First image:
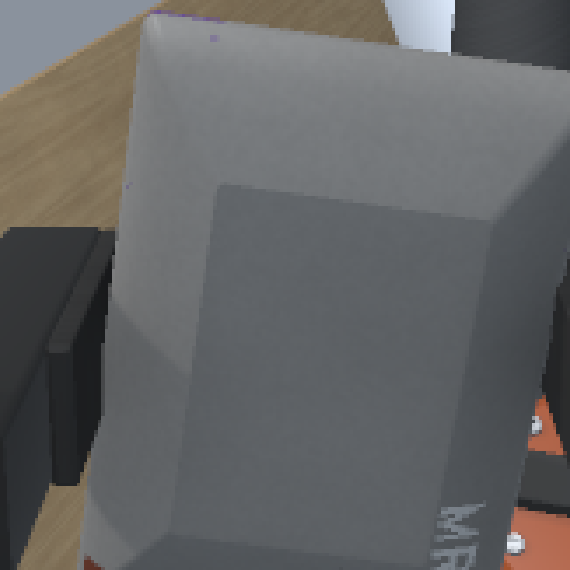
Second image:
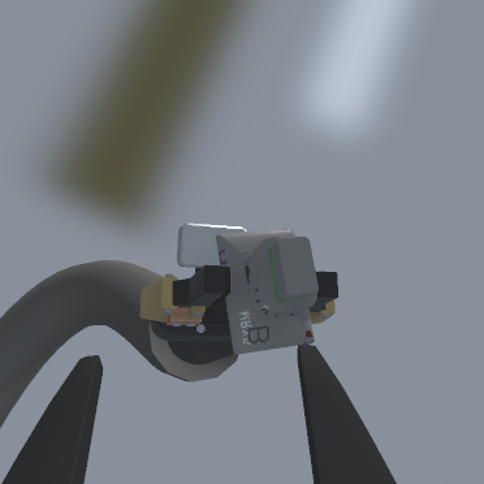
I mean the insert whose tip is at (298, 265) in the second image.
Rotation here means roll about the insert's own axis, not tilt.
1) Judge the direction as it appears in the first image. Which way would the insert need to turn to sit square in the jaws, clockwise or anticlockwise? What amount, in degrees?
anticlockwise, 9°
